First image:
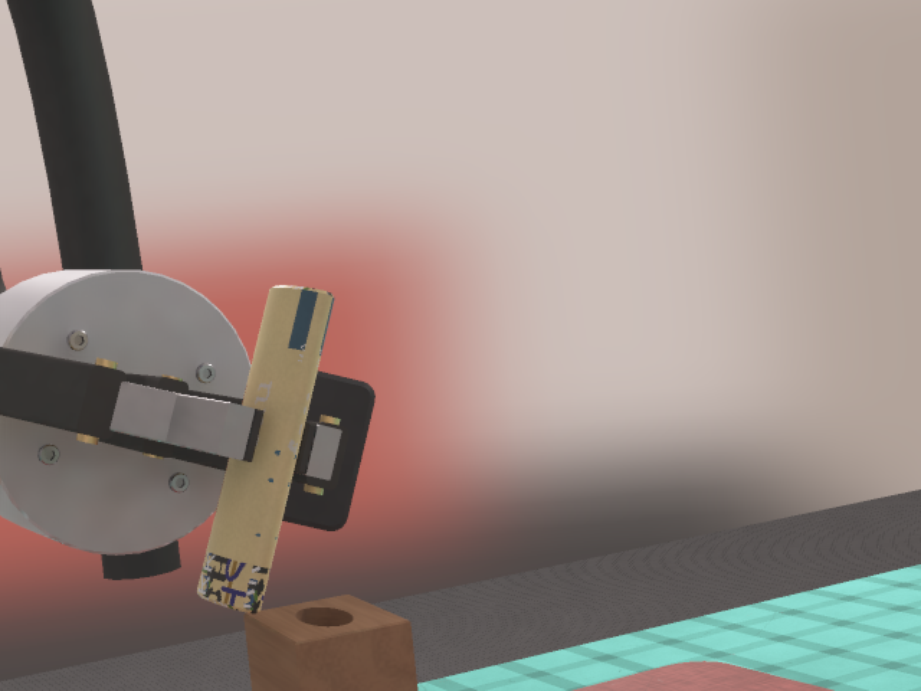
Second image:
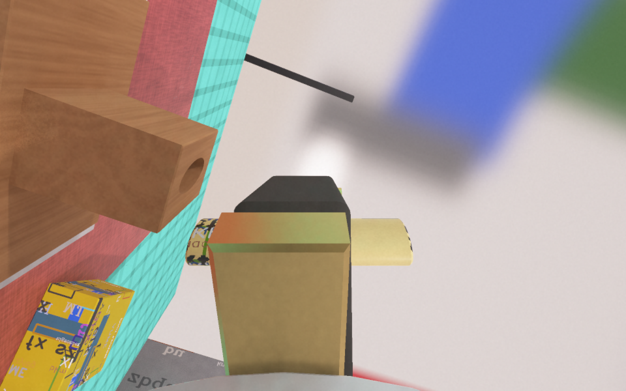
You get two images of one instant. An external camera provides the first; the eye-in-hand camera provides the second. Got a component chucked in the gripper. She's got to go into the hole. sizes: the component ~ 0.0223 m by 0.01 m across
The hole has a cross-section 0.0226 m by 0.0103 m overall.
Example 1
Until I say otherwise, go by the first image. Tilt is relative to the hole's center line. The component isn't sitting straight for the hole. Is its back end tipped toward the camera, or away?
Away
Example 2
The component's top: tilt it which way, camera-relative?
Toward the camera.
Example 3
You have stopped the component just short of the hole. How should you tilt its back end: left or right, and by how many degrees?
Left, 20°
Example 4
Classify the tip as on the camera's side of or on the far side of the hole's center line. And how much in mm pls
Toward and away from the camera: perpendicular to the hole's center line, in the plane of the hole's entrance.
6.3 mm to the camera's side
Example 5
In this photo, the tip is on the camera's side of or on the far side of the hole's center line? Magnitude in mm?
6.3 mm to the camera's side
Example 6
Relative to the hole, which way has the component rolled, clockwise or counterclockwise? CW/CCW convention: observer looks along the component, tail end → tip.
counterclockwise
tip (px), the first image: [227, 604]
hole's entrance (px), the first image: [323, 616]
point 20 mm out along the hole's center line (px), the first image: [313, 521]
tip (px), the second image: [195, 240]
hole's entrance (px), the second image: [192, 175]
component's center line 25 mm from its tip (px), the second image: [275, 240]
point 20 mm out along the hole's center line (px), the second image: [257, 198]
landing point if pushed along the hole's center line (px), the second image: [175, 233]
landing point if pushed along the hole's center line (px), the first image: [230, 635]
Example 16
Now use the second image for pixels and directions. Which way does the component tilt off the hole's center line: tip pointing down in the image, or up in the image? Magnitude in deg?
19° down
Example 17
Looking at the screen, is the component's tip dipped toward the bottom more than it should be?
Yes
